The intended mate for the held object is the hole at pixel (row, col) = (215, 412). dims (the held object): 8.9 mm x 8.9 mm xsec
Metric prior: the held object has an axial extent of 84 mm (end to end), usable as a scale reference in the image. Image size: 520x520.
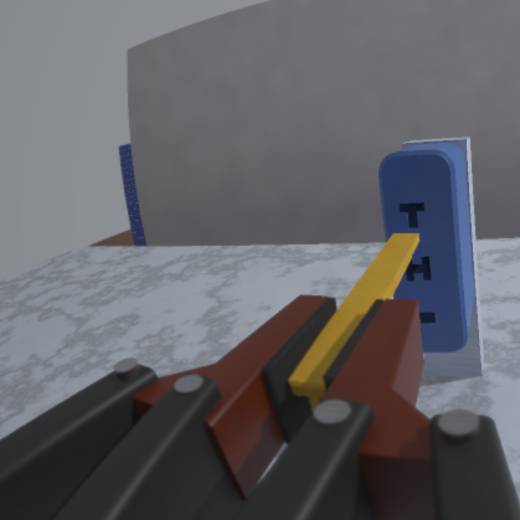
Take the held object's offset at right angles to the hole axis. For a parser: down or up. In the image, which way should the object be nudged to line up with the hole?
up

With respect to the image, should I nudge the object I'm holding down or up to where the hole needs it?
up

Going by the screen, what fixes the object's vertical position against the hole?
Bring it higher

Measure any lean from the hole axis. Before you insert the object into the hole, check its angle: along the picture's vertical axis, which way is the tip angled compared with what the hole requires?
Up

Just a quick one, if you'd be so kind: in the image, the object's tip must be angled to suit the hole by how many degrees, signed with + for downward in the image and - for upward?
+1.5°
